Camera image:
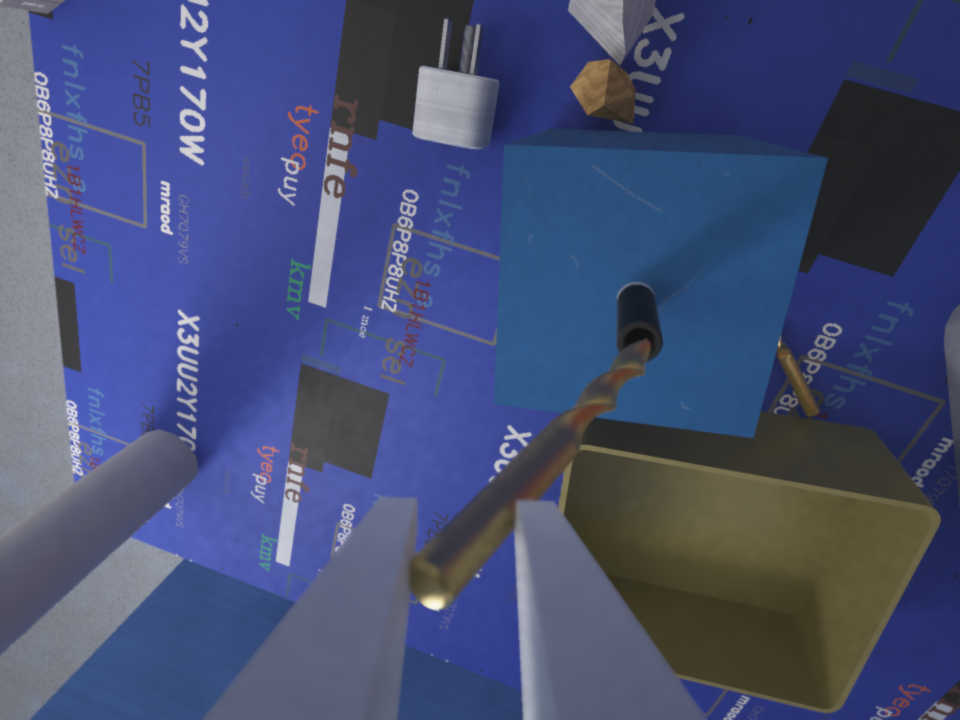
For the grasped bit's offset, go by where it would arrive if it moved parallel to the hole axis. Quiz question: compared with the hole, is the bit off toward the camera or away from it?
Toward it
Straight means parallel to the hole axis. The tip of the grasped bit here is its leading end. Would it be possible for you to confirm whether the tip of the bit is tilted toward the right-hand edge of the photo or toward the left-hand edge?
It is tilted toward the right-hand edge.
